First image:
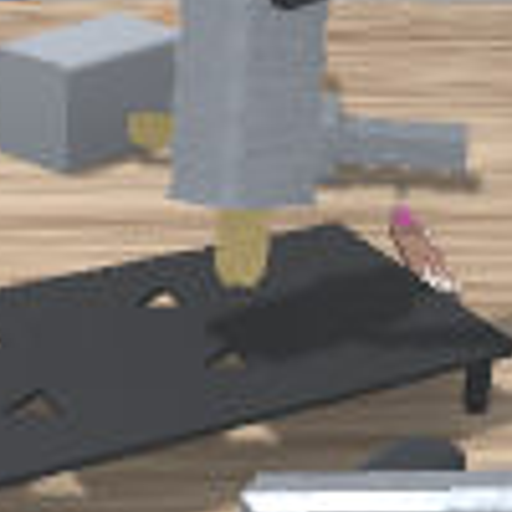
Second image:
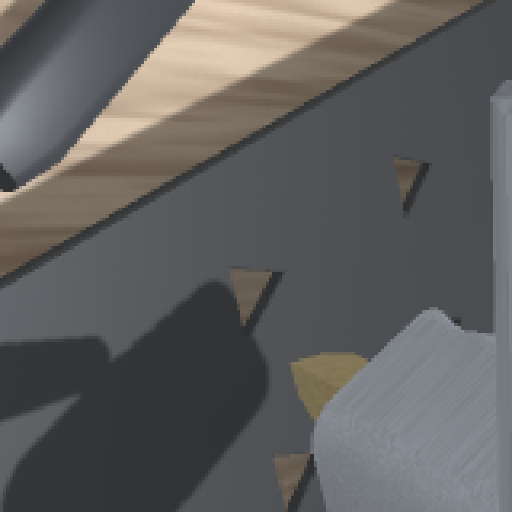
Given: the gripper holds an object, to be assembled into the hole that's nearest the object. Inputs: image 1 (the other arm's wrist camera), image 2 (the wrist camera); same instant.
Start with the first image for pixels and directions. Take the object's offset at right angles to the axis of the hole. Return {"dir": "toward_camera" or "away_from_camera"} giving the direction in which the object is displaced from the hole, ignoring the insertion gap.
{"dir": "away_from_camera"}
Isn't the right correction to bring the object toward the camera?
Yes
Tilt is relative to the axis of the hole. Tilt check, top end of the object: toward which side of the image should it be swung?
Left
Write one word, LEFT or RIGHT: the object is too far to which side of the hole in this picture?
RIGHT
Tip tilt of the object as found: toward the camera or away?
As found, the tip is tilted 15° toward the camera.
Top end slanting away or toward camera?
away
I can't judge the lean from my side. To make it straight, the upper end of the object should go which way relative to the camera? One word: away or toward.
toward
